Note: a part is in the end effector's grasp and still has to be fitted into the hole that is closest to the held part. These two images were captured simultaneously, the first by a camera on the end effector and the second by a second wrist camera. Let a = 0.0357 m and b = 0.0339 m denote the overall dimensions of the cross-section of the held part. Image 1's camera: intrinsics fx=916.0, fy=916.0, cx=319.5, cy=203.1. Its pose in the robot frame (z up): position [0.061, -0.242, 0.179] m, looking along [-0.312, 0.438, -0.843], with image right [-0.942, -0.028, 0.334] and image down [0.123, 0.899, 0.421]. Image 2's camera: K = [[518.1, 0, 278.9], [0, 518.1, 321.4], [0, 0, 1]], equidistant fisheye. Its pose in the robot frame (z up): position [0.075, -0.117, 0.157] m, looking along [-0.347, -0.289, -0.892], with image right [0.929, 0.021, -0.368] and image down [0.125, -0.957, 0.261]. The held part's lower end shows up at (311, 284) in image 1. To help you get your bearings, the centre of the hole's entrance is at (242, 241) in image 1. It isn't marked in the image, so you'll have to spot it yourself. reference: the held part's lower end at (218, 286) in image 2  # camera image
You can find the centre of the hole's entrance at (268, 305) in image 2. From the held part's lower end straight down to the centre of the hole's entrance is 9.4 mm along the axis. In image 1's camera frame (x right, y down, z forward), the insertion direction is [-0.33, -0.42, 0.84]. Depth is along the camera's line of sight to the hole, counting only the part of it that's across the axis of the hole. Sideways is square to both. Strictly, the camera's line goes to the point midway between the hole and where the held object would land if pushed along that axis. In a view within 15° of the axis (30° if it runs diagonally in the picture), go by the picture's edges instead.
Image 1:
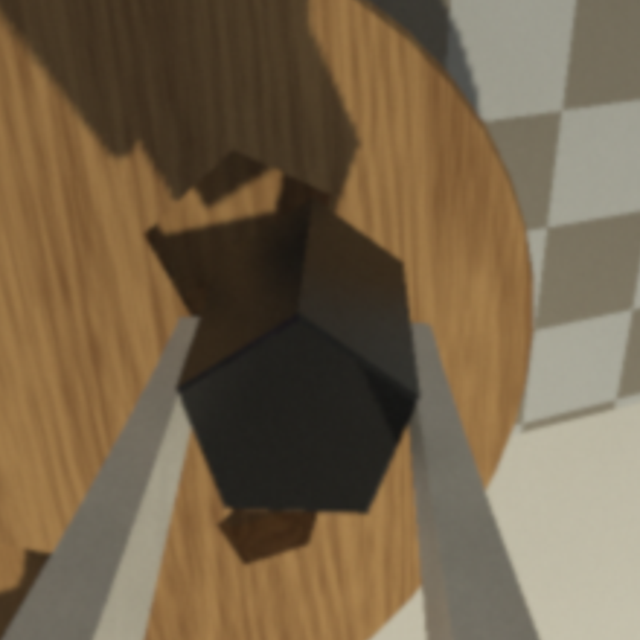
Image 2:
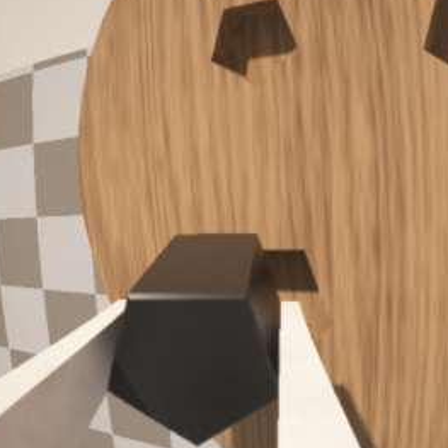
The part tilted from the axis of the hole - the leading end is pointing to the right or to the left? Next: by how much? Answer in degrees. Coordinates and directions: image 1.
Right, 16.2°
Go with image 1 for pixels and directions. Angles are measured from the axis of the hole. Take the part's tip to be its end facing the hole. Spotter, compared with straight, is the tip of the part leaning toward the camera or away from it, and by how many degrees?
Away from the camera, 15.7°
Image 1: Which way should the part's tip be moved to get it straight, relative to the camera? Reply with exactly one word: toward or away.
toward
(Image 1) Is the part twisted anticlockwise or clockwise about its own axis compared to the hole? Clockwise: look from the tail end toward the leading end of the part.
Clockwise
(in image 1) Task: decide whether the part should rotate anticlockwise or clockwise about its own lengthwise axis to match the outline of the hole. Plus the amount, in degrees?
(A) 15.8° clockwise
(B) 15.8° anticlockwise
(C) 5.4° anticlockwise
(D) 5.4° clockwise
C
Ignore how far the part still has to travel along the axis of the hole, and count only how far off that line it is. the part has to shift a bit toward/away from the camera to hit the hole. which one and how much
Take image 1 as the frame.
toward, 11.1 mm
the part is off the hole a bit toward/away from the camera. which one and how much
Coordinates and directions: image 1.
away, 11.1 mm
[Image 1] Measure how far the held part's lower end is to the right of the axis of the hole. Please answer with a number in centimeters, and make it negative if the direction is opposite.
0.70
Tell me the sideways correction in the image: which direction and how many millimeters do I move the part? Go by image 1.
Left, 7.0 mm
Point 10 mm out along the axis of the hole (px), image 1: (256, 265)
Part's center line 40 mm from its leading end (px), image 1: (300, 394)
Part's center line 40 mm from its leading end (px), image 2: (197, 348)
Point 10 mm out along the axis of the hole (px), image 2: (254, 314)
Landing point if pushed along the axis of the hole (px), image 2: (233, 279)
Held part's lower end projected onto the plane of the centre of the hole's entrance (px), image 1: (296, 262)
